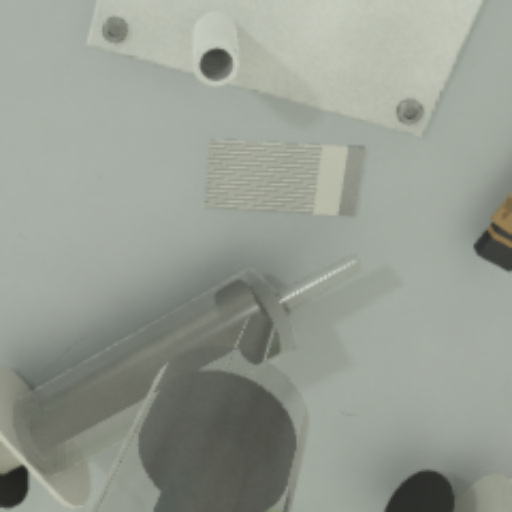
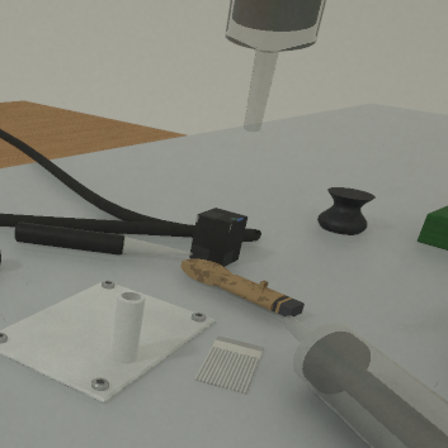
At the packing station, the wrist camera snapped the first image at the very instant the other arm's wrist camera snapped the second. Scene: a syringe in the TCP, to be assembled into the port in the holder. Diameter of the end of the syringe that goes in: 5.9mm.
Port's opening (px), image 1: (216, 64)
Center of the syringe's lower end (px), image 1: (260, 326)
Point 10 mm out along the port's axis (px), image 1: (217, 80)
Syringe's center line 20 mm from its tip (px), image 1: (233, 399)
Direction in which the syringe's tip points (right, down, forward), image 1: [0.33, -0.45, 0.83]
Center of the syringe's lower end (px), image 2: (251, 128)
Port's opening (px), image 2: (131, 296)
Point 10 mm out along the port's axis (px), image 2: (135, 268)
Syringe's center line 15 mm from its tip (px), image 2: (263, 72)
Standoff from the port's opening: 55.4 mm
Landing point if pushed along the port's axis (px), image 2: (213, 305)
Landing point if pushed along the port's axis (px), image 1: (244, 185)
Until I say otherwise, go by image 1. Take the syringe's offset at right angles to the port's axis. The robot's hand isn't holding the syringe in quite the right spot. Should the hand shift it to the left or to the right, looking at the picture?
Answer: It should shift it to the left.
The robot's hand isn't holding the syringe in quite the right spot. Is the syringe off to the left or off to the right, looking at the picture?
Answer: It's off to the right.
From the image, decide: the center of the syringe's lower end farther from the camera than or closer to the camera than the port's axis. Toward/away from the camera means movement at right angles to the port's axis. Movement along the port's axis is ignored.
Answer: Farther
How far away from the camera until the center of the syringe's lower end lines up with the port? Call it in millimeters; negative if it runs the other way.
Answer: -27.2
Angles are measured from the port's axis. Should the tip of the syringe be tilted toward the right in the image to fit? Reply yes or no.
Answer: no
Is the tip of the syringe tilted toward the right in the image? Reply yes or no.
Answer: yes
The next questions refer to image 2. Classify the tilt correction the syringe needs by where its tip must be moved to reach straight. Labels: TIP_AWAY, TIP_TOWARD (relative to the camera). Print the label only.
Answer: TIP_TOWARD
